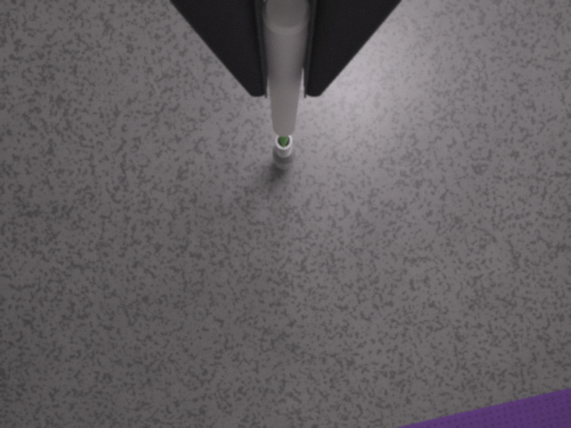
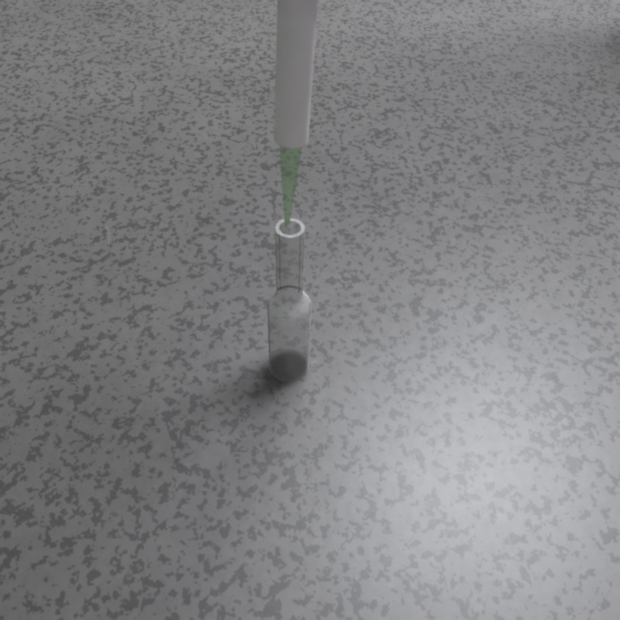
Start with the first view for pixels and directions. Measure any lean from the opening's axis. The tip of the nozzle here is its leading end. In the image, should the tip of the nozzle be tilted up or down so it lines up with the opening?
up

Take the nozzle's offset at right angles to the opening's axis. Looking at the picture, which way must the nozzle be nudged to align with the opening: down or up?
Up

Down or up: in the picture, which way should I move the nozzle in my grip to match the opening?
up

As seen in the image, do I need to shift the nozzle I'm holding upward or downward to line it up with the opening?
upward
